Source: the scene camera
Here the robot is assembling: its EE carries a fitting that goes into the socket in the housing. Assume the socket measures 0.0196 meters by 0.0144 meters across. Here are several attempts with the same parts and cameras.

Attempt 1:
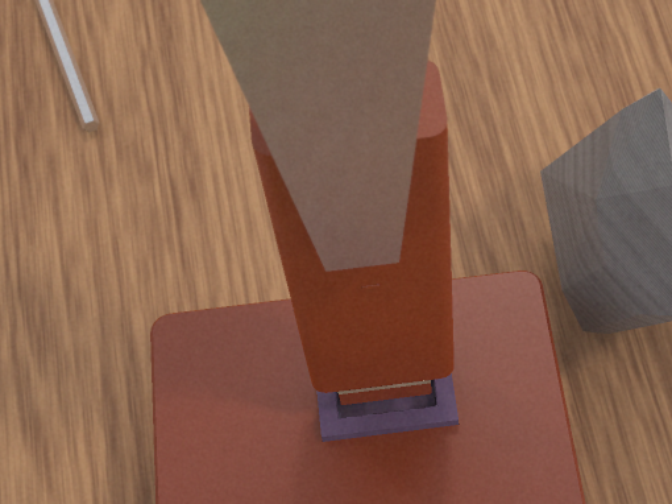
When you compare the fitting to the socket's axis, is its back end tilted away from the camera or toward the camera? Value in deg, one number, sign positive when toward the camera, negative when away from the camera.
0.0

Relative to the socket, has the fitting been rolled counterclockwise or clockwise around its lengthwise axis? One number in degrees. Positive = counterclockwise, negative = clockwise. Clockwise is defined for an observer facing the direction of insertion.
0.0

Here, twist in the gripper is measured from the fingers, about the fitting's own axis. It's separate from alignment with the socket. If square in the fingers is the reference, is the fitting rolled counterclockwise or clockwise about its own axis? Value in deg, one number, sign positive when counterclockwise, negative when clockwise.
0.0

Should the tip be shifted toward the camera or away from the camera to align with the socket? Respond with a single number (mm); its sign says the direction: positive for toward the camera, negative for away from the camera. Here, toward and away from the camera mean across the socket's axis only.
0.0

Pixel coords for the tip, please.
[383, 373]

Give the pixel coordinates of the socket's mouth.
[384, 379]

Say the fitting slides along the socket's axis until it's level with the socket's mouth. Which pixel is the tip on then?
[384, 379]

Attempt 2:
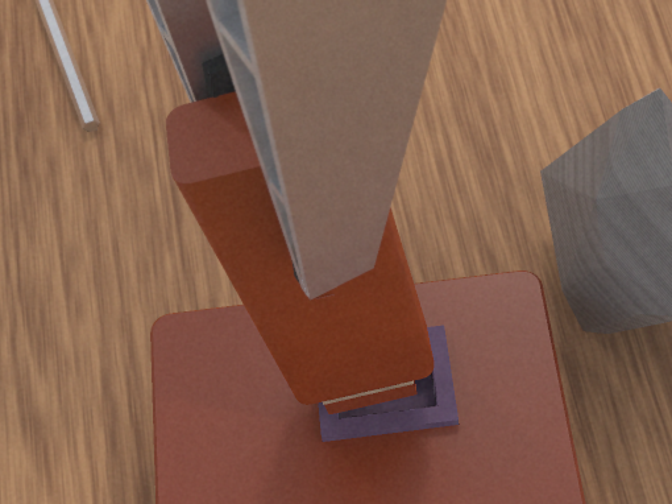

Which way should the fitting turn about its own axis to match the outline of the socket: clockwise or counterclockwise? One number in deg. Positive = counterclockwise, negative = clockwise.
-2.8

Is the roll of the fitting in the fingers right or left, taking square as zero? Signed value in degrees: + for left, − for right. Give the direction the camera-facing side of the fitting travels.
+22.0

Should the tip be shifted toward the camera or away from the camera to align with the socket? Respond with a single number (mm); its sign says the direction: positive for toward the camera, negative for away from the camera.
-0.4

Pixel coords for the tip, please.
[369, 378]

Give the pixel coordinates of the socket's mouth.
[384, 379]

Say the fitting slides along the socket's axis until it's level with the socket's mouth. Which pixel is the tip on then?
[369, 383]

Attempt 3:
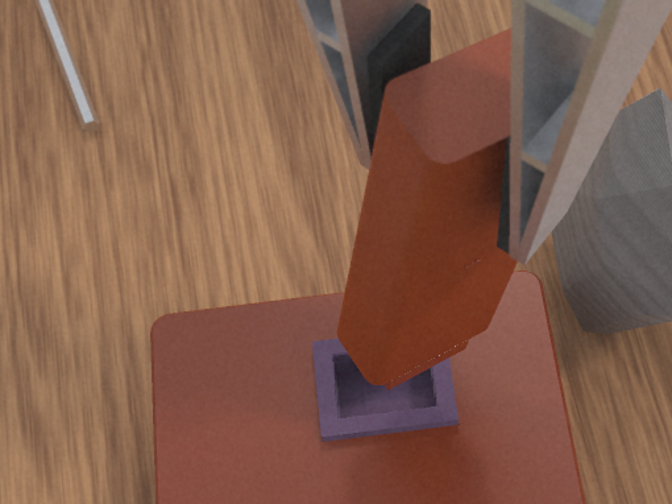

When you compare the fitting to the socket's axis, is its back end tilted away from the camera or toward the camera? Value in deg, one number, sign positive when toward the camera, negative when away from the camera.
+5.4

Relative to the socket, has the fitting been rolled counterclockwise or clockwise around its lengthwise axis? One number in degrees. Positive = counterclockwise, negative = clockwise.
+26.7

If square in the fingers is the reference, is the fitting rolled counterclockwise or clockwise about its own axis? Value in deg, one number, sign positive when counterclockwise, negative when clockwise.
-20.1

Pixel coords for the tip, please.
[408, 345]

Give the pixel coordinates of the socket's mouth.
[384, 379]

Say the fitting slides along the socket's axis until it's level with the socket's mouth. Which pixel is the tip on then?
[411, 377]

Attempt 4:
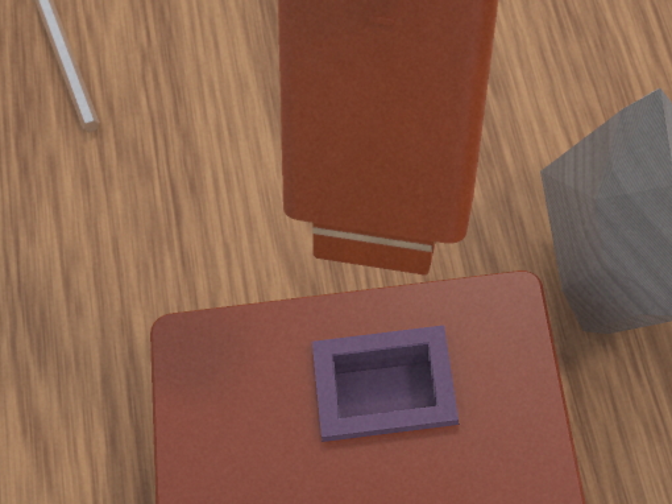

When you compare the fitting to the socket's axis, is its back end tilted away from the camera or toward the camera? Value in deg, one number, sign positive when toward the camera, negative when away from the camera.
-13.4

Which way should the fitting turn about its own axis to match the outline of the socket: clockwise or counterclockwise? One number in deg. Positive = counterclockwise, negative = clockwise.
+15.7

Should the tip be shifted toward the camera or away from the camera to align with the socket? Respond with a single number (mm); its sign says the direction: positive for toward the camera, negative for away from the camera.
-7.3

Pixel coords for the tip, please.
[377, 241]

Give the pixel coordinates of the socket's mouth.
[384, 379]

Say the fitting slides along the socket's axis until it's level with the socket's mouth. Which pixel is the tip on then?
[398, 410]

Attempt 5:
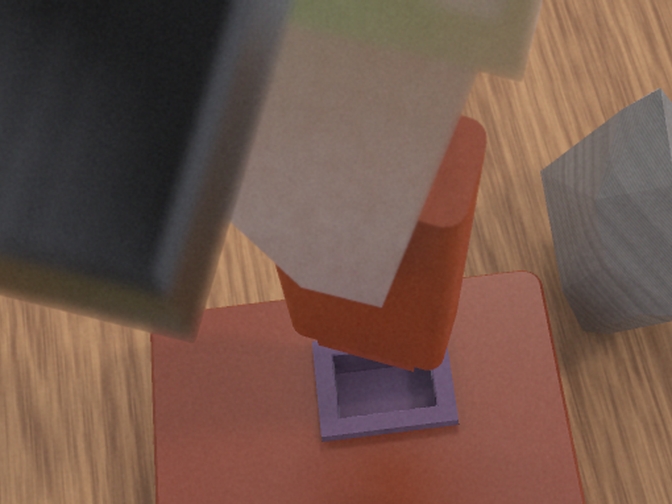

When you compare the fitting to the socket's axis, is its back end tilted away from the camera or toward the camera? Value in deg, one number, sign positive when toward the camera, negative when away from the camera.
+15.7

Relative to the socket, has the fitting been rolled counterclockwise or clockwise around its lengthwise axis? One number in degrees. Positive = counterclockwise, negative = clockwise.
-22.7

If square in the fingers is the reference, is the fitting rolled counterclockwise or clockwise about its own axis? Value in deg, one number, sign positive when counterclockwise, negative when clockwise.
-1.6

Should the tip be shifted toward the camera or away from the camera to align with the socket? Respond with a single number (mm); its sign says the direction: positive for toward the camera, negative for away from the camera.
-2.1

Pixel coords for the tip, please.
[375, 327]

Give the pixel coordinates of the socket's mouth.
[384, 379]

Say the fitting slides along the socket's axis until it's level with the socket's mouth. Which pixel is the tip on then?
[384, 389]

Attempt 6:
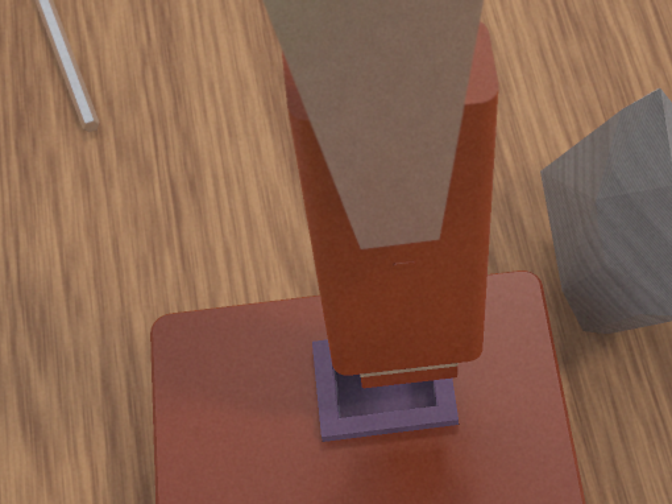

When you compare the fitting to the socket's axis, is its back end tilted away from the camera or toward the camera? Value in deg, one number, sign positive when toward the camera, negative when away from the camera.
+1.3

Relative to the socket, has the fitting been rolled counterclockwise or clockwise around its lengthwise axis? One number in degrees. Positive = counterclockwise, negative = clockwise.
0.0

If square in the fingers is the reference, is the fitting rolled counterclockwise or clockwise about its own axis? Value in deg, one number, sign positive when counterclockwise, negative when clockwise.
0.0

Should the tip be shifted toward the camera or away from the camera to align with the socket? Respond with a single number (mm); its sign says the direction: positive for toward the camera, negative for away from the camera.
-3.5

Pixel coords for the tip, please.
[406, 355]

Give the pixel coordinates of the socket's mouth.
[384, 379]

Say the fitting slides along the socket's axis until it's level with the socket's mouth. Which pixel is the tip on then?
[409, 392]

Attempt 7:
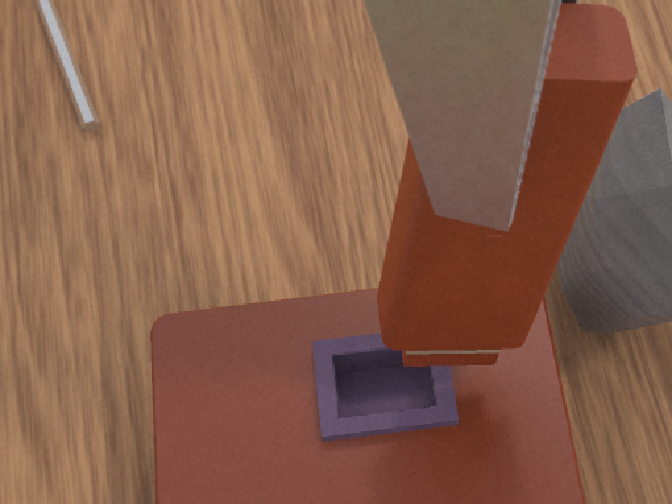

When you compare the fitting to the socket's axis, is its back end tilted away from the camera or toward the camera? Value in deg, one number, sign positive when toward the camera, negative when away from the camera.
-1.0

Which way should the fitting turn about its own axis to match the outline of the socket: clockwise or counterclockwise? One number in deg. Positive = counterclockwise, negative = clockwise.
+0.6

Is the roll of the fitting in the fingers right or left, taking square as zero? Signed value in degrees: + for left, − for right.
-23.1

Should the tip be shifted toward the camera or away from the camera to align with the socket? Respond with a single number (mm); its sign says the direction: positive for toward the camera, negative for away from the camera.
+1.7

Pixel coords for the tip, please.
[444, 339]

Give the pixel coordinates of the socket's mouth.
[384, 379]

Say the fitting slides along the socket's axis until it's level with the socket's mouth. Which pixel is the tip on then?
[445, 367]
